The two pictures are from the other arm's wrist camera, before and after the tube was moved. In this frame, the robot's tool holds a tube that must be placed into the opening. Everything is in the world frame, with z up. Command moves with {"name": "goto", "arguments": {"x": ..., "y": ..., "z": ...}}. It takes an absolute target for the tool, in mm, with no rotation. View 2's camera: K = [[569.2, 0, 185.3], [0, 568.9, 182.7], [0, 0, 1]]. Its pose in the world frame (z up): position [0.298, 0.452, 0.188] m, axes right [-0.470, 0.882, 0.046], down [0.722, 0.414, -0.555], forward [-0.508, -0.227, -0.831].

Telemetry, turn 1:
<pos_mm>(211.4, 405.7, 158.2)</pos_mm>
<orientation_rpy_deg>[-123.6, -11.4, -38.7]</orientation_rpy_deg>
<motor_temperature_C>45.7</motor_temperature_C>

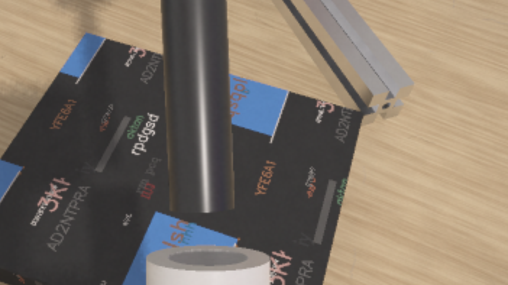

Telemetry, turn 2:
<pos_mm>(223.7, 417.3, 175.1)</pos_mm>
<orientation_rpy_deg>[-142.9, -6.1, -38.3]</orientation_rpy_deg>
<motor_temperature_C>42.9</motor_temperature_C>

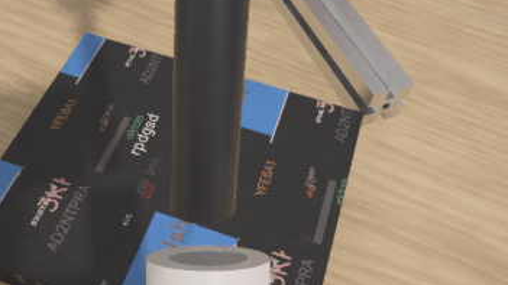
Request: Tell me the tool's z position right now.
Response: 175.1 mm
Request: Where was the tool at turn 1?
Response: (211.4, 405.7, 158.2)
